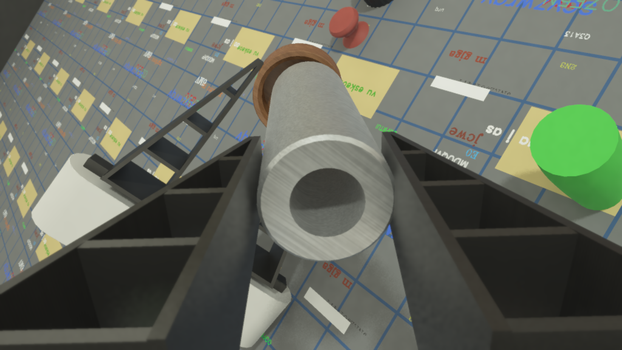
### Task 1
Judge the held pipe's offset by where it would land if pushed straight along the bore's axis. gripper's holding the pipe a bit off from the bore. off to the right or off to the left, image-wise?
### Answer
to the right

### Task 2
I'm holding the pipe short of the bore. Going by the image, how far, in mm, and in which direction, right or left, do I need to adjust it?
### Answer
5 mm, left

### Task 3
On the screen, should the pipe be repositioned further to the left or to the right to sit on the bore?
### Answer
It should be repositioned further to the left.

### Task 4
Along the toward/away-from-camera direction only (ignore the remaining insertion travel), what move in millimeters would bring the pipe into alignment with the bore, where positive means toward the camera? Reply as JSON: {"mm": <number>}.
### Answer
{"mm": -1}

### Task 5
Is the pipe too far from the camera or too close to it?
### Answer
Too close to the camera, by 1 mm.

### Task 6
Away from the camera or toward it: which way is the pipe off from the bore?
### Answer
toward

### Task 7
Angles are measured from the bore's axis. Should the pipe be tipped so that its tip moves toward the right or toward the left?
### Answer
Its tip should move toward the right.

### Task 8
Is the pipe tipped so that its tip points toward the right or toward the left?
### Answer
Its tip points toward the left.

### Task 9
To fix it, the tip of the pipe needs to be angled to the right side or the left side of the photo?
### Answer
It needs to be angled to the right side.

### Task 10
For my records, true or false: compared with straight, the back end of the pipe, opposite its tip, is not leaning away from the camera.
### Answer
True

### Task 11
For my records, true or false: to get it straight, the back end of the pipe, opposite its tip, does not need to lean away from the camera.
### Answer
False
